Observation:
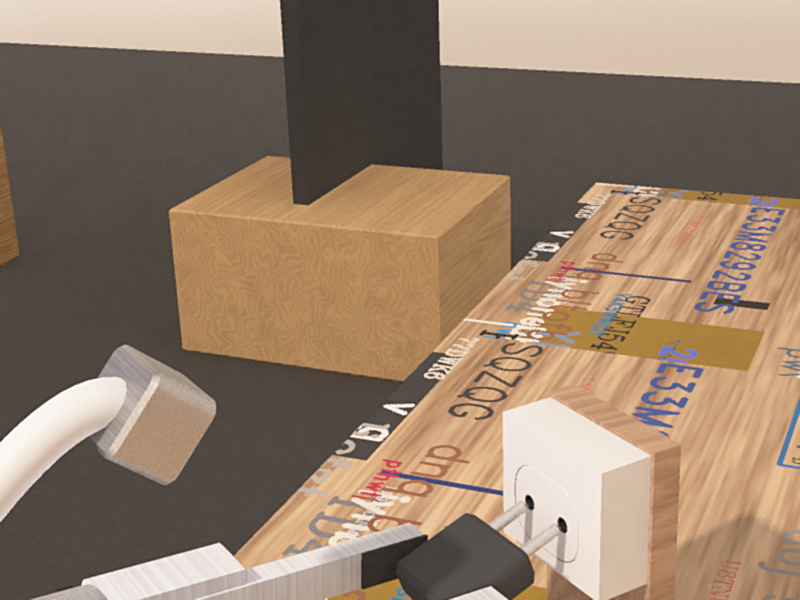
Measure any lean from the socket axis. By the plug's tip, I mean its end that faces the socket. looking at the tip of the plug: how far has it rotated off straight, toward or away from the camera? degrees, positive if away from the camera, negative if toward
-11°
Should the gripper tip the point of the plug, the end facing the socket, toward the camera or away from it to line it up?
Away from it
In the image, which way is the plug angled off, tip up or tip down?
Tip up
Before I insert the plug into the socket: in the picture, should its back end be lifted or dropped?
Lifted
